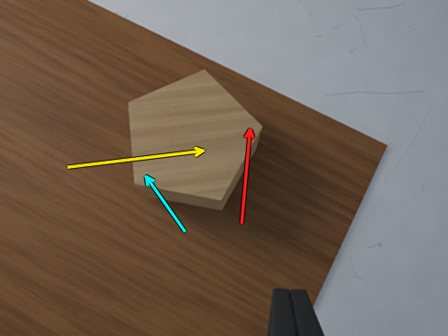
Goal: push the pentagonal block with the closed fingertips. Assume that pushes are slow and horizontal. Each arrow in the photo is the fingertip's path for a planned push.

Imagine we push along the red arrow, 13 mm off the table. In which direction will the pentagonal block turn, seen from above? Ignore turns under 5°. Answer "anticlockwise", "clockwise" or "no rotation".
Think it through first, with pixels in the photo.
The push goes from (241, 222) to (250, 129).
In the photo, it goes mostly up.
The center of mass is at (193, 146).
The push's line passes right of the center of mass.
Pushing up, right of the center of mass, turns it counterclockwise.
Answer: anticlockwise
